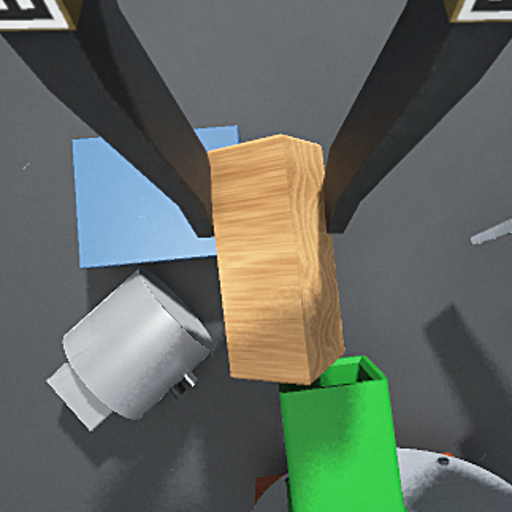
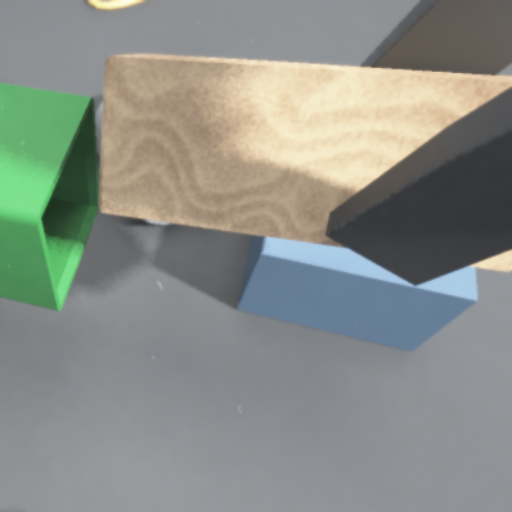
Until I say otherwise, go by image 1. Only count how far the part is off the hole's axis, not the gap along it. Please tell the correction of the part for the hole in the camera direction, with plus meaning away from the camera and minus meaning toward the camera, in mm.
+15.6 mm
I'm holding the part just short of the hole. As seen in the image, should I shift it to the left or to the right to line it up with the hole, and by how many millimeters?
To the right, 13.7 mm
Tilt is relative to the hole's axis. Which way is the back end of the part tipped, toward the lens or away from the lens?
Toward the lens
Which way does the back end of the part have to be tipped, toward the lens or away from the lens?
Away from the lens
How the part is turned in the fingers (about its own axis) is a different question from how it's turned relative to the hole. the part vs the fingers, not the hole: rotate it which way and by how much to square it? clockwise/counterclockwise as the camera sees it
counterclockwise, 31°
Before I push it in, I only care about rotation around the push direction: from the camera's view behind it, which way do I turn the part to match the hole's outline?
Counterclockwise
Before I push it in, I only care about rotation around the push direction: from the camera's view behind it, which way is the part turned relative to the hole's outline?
Clockwise
